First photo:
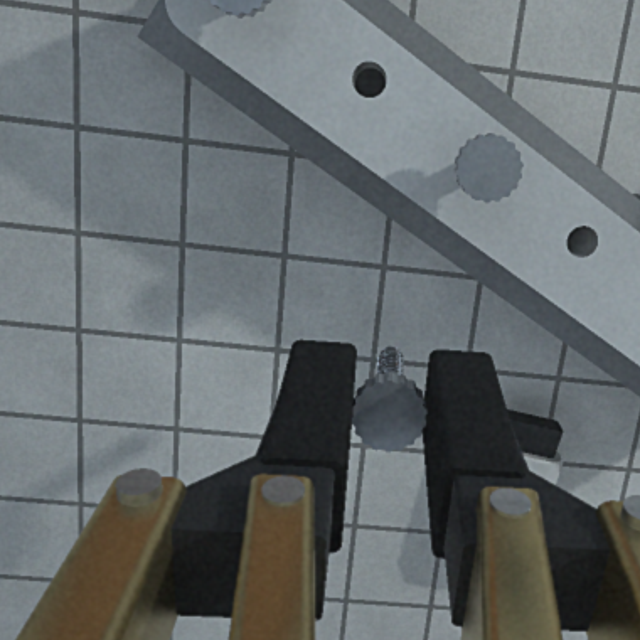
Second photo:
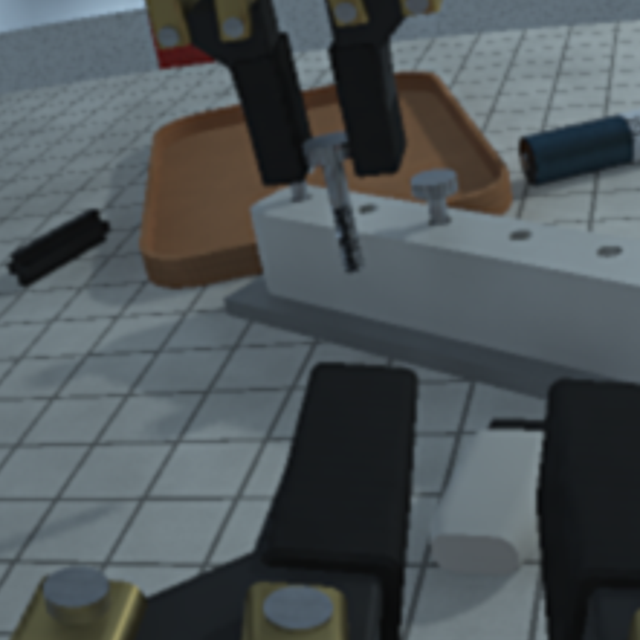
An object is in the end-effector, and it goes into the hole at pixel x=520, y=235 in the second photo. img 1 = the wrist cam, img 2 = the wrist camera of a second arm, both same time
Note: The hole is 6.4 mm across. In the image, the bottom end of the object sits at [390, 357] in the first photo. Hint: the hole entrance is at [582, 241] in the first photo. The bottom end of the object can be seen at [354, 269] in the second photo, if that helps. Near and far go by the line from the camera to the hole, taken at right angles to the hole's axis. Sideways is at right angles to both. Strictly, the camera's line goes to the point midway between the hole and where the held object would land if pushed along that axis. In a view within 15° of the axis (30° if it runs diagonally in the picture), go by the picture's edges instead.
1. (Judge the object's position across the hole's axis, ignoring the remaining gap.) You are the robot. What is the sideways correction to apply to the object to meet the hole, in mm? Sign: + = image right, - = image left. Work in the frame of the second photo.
+41 mm
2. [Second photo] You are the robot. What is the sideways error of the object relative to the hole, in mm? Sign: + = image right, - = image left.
-41 mm
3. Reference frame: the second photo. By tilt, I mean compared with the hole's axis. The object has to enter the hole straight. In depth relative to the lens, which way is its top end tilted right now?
Away from the lens
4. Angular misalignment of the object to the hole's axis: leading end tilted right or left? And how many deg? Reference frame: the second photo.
1° right
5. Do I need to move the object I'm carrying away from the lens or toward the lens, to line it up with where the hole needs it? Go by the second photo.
I need to move it away from the lens.
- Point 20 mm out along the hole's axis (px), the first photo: [613, 261]
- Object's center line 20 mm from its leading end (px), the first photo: [389, 391]
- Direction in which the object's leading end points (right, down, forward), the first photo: [-0.03, -0.25, 0.97]
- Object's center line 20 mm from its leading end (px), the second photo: [337, 189]
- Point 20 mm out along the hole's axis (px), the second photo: [511, 161]
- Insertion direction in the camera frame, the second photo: [0.11, 0.87, 0.48]
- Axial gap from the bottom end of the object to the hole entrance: 6 mm
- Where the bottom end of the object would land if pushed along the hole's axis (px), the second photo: [358, 291]
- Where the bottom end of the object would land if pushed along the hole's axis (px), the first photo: [390, 348]
